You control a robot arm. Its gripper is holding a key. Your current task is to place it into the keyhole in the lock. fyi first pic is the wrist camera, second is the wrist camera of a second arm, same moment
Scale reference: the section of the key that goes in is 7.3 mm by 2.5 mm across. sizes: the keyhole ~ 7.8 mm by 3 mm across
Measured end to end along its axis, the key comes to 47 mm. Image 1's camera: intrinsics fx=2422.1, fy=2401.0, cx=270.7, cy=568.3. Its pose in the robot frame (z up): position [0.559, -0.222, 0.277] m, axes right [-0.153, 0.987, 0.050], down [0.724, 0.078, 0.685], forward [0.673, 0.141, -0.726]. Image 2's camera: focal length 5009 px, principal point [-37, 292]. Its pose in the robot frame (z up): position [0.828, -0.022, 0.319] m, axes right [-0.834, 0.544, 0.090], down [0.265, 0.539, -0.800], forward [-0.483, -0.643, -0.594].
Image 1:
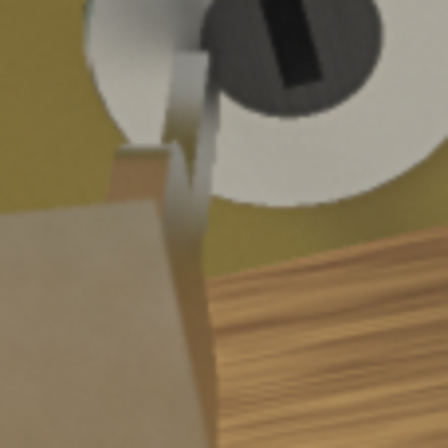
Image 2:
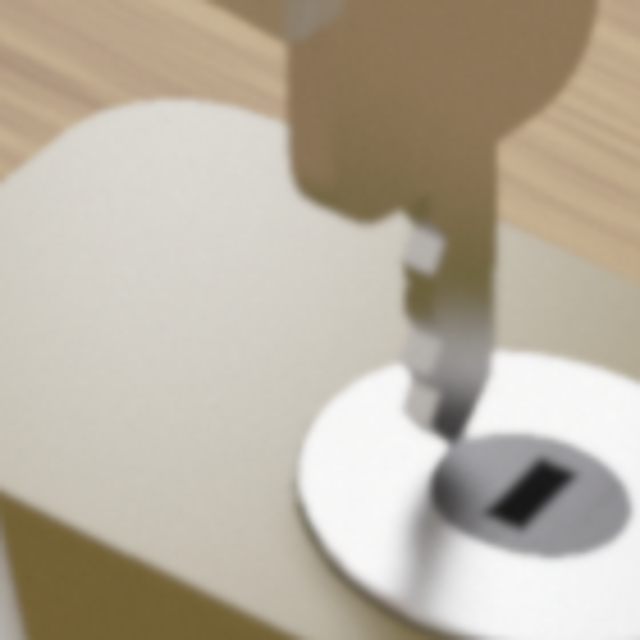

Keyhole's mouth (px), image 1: [291, 39]
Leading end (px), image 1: [201, 68]
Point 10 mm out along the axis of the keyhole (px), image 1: [299, 115]
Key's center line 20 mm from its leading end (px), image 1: [177, 250]
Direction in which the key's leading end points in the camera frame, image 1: [0.06, -0.75, 0.66]
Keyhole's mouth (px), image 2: [531, 494]
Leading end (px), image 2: [444, 432]
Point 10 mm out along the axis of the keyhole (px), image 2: [556, 369]
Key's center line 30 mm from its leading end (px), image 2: [447, 34]
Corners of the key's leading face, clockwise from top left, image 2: [418, 433], [439, 417], [470, 432], [449, 448]
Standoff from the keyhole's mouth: 1.4 mm
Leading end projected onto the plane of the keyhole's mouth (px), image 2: [441, 449]
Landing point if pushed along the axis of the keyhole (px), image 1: [200, 58]
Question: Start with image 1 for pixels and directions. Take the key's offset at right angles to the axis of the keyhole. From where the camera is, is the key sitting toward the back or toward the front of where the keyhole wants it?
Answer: back
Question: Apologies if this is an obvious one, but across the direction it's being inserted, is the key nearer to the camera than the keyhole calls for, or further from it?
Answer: further
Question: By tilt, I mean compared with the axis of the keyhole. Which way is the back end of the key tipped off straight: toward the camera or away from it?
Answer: The back end is tipped away from the camera.
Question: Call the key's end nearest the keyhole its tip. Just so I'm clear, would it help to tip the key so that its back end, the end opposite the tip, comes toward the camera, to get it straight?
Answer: Yes
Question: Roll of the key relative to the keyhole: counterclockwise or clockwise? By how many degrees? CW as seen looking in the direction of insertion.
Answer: Clockwise, 8.6°
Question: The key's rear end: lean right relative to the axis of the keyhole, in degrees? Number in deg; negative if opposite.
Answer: -6.6
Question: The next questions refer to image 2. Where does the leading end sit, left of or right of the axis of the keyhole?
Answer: Left
